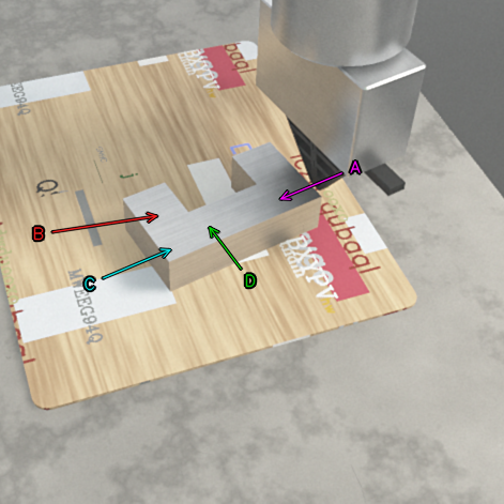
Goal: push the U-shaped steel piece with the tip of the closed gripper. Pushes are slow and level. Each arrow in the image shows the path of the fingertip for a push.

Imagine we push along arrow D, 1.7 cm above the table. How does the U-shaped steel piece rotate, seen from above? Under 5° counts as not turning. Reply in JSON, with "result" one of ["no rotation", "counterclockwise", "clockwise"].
{"result": "clockwise"}
